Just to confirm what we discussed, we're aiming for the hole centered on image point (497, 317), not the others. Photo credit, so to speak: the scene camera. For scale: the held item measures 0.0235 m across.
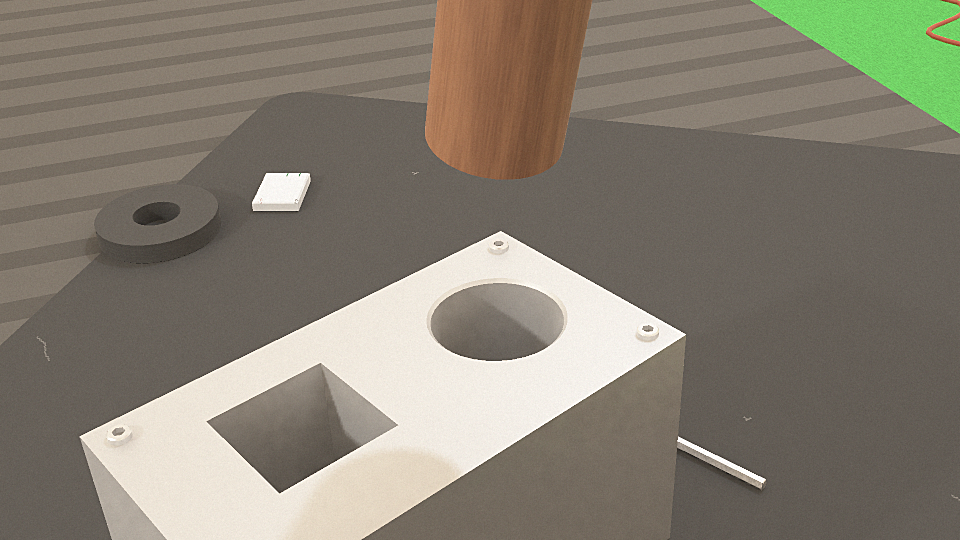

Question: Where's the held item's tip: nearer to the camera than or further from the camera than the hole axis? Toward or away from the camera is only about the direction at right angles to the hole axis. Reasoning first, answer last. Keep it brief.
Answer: Tip at (494, 137), hole at (497, 317)
Gap along the axis ≈ 52.0 mm
Pushed straight in, it lands at (502, 378)
Its miss has a component of 60.9 px nearer to the camera
Scale that way ≈ 3.0 px/mm
Offset = 60.9 / 3.0 = 20.3 mm
Final answer: nearer
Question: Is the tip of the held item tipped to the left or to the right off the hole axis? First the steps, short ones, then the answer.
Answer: Tip at (494, 137)
20 mm back along its center line: (509, 32)
If it were straight, that would be at (490, 24)
The difference has a component of 18.9 px to the right
At about 6.33 px/mm, that's 18.9 / 6.33 = 3.0 mm
Its upper end leans asin(3.0 / 20) = 9° that way, so its tip points to the left
Final answer: left
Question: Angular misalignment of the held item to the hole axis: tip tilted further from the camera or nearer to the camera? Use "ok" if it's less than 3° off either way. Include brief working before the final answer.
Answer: If it were straight, the held item would be seen about 64° from end-on
It's seen about 56° from end-on
Its upper end leans 64 - 56 = 8° nearer to the camera, so its tip points further from the camera
Final answer: further
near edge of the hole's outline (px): (498, 358)
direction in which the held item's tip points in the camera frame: [-0.11, 0.75, 0.65]
